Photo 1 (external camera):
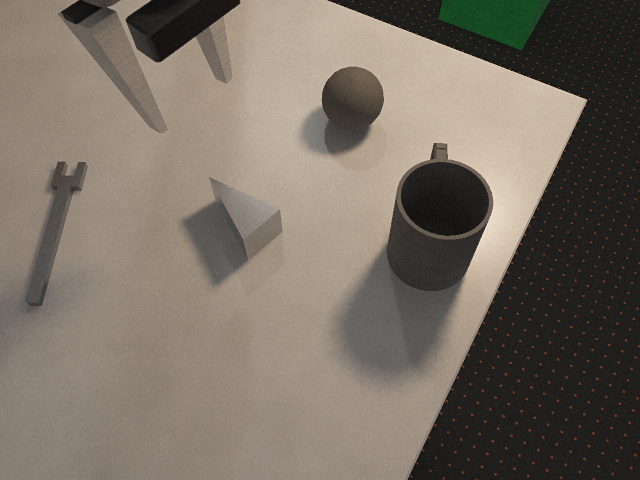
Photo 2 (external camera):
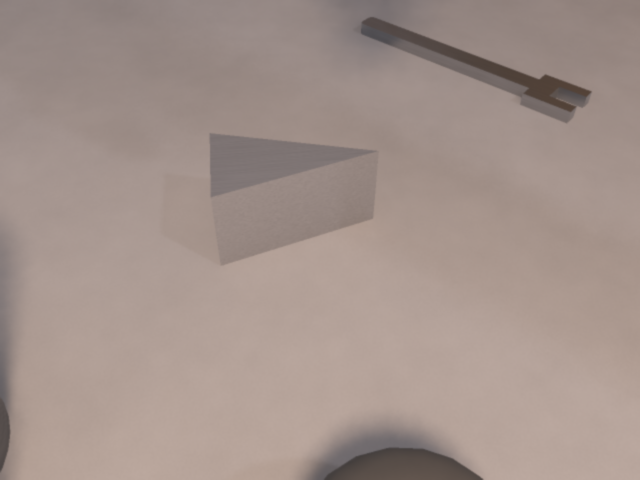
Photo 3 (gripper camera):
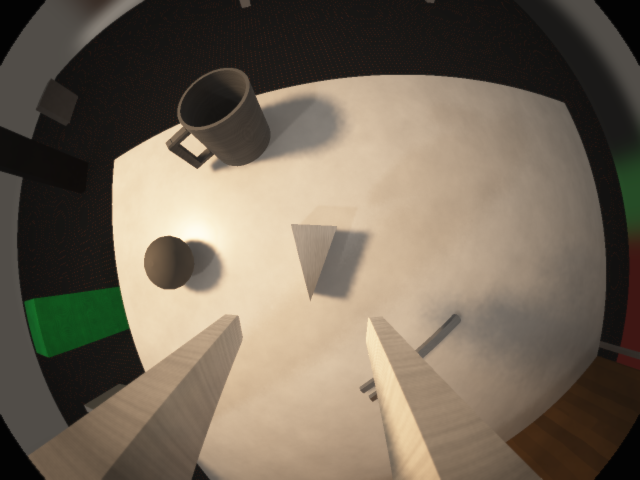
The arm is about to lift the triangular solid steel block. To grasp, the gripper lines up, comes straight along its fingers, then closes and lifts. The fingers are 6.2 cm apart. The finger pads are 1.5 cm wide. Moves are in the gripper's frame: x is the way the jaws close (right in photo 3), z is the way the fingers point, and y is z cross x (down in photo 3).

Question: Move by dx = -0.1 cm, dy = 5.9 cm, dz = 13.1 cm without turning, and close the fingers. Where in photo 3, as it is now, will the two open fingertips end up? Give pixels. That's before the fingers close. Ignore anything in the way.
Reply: (285, 305) and (341, 305)

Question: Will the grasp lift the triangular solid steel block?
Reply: No

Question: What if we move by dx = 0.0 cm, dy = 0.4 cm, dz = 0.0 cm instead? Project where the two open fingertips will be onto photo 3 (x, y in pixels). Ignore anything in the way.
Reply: (242, 332) and (366, 335)

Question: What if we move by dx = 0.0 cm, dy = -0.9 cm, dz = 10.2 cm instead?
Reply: (277, 254) and (346, 253)

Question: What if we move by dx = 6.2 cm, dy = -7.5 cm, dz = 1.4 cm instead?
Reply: (368, 166) and (476, 176)

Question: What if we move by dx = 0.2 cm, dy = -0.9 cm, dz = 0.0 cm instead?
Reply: (241, 312) and (372, 313)
